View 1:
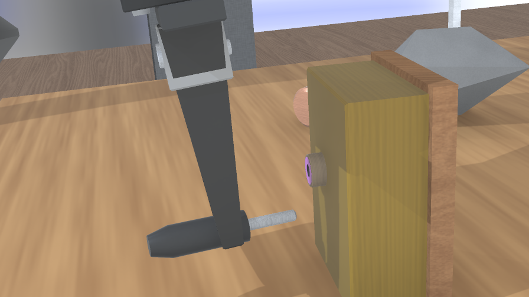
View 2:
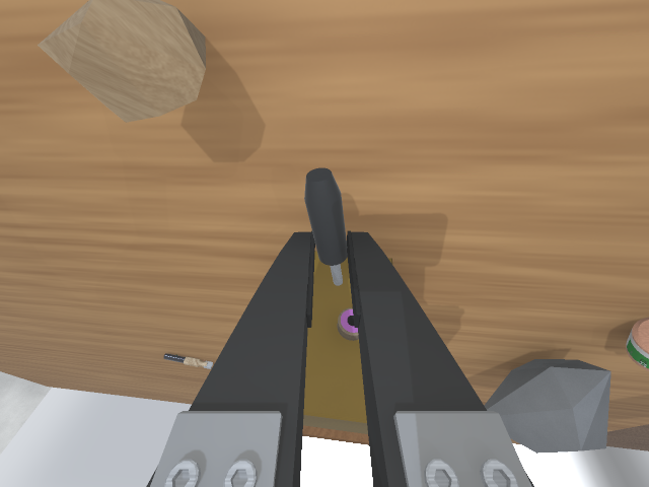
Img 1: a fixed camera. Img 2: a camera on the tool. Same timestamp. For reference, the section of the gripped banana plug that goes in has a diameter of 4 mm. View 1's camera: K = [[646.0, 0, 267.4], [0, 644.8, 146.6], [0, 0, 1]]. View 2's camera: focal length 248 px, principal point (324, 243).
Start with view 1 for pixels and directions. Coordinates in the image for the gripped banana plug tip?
(295, 214)
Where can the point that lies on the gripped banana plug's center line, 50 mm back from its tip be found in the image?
(151, 245)
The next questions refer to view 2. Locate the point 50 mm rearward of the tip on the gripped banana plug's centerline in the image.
(319, 177)
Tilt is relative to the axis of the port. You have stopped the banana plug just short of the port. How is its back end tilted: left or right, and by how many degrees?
Left, 10°
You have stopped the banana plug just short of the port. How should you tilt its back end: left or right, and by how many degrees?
Right, 10°
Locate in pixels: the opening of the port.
(352, 320)
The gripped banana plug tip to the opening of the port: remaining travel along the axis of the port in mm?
7 mm
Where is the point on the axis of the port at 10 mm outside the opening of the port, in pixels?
(355, 308)
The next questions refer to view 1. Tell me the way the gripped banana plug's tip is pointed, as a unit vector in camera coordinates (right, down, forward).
[0.94, -0.17, 0.29]
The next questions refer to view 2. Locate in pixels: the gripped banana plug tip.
(338, 282)
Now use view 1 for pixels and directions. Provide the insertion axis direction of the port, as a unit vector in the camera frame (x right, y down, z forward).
[0.98, -0.12, 0.13]
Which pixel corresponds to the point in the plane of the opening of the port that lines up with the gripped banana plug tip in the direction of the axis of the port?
(314, 212)
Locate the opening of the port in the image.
(308, 170)
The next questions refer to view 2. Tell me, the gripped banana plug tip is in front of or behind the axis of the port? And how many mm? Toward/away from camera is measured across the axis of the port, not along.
behind, 12 mm
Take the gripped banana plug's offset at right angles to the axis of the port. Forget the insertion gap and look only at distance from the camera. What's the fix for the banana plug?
Move it toward the camera.
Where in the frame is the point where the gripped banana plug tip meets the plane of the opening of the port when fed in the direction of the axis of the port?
(337, 291)
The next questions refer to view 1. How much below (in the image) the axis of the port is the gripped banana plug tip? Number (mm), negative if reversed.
15
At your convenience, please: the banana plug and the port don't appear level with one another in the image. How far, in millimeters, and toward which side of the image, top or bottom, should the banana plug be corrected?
Toward the top, 15 mm
